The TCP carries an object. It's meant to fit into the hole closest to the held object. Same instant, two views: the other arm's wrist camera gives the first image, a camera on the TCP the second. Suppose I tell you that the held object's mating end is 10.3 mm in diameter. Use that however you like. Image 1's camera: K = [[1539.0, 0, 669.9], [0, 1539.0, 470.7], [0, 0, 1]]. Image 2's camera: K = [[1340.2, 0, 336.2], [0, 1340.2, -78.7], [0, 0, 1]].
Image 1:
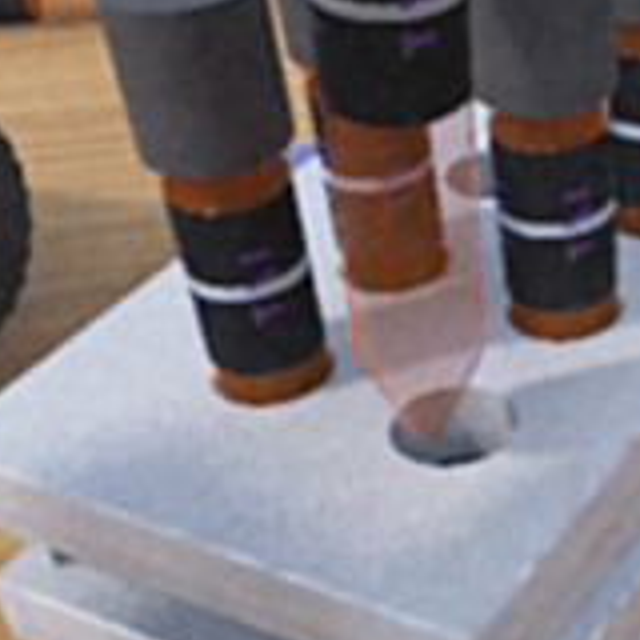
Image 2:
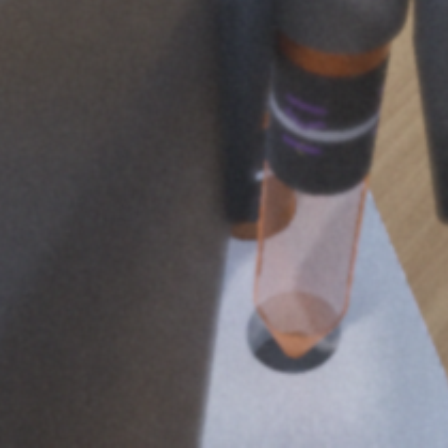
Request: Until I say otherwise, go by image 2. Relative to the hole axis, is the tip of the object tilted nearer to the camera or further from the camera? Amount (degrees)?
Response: 0 degrees

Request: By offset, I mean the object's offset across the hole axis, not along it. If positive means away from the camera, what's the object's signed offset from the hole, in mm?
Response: -3 mm

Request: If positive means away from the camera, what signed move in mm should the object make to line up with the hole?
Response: +3 mm

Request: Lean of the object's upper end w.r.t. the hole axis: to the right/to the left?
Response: right

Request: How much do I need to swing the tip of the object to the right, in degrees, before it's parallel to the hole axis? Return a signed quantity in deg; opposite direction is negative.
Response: 5
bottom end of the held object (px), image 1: [426, 430]
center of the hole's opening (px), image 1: [453, 425]
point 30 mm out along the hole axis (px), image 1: [403, 97]
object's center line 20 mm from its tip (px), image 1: [409, 229]
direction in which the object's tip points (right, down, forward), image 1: [-0.05, 0.72, 0.69]
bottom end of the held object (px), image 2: [294, 347]
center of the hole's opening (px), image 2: [293, 331]
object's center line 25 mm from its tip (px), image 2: [313, 200]
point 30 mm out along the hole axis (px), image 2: [287, 153]
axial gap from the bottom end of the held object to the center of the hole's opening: 1 mm
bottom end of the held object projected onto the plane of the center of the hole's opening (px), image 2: [295, 353]
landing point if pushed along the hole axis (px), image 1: [428, 442]
